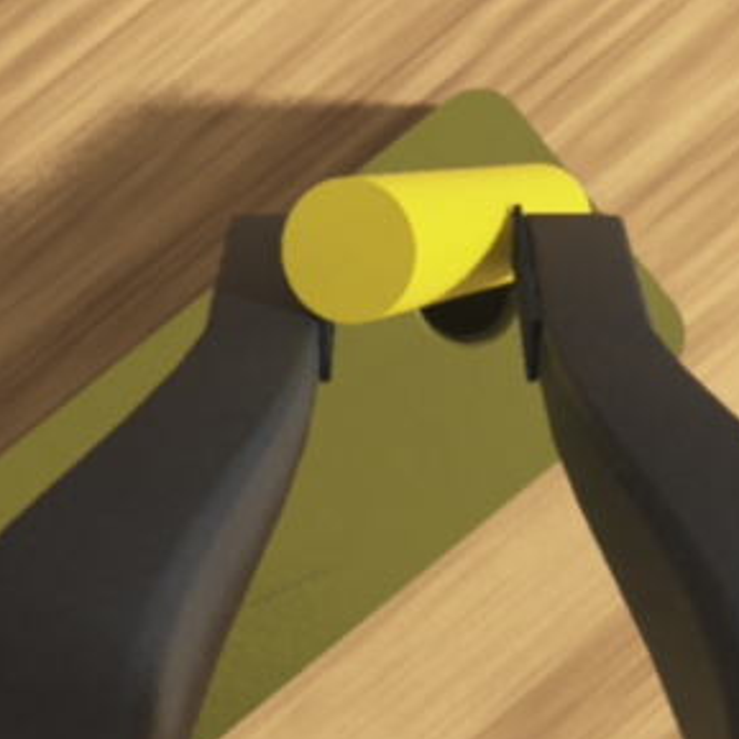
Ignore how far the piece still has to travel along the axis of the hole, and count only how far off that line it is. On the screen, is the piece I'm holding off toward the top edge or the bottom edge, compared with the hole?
top

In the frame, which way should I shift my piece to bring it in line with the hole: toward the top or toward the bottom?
bottom

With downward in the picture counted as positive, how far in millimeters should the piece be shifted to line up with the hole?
+6.9 mm

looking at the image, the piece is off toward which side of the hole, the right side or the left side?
the right side

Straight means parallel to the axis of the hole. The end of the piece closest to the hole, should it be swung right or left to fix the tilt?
It should be swung left.

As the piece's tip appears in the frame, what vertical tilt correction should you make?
Tip tilted down
